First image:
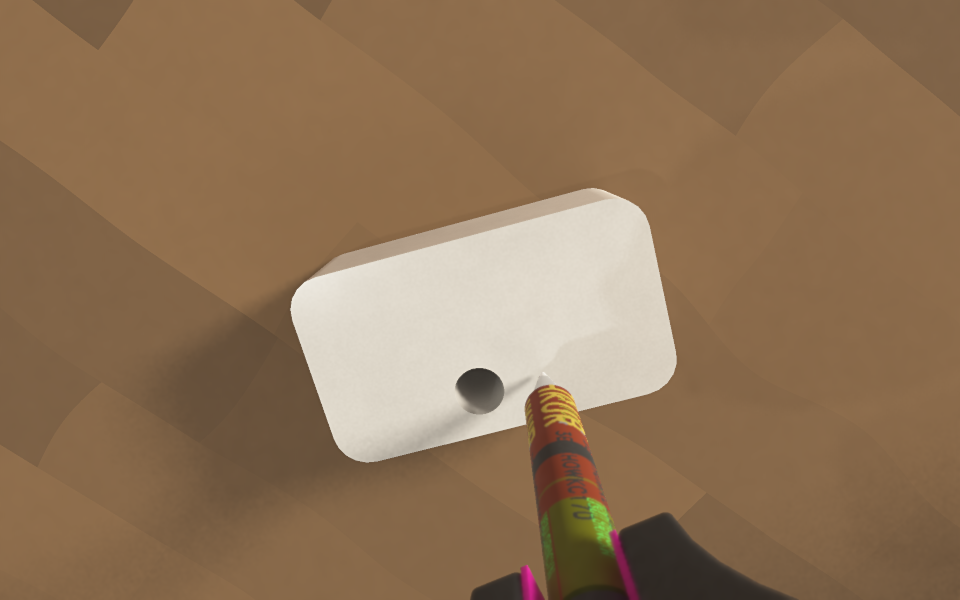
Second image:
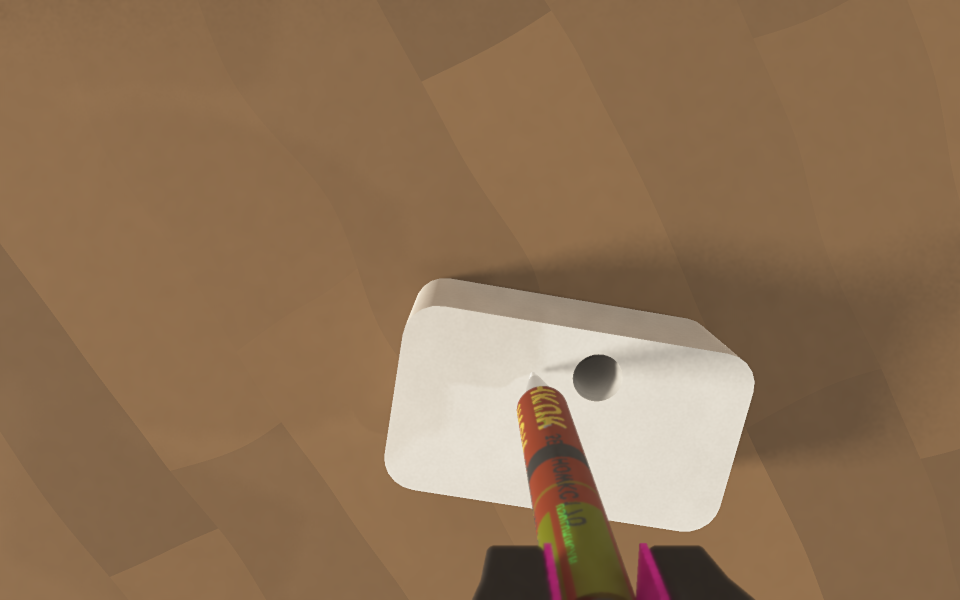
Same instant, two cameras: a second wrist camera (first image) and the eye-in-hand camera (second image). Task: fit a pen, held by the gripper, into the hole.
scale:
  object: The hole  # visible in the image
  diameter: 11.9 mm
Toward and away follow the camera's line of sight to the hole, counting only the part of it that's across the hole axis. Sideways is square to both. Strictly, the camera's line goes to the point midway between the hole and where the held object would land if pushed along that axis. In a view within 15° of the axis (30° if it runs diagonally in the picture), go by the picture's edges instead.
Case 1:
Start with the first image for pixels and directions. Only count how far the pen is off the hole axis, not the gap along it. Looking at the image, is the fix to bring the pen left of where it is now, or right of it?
The fix is to bring it left.
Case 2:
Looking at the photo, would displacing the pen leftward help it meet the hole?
Yes
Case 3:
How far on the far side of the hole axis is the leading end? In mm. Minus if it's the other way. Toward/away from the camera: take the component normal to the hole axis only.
-3.1
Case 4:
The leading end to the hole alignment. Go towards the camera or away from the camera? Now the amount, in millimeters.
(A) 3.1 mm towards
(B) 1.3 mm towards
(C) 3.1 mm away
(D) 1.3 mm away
C
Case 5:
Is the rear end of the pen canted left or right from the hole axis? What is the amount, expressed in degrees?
Left, 1°
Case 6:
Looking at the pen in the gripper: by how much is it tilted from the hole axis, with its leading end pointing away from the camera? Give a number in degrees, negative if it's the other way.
0
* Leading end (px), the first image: (542, 373)
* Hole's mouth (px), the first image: (479, 391)
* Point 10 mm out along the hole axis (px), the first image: (479, 408)
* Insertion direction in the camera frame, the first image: [0.00, -0.24, 0.97]
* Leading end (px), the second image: (533, 373)
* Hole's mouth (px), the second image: (597, 378)
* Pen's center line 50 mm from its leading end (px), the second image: (561, 484)
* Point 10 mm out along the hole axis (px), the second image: (605, 393)
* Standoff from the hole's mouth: 1.7 mm
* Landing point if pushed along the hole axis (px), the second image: (532, 371)
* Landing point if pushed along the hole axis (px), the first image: (541, 371)
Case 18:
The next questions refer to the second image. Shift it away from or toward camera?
Away
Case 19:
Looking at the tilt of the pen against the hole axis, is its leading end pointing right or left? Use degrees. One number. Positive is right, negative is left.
-1
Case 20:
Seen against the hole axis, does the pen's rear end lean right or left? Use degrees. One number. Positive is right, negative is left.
1
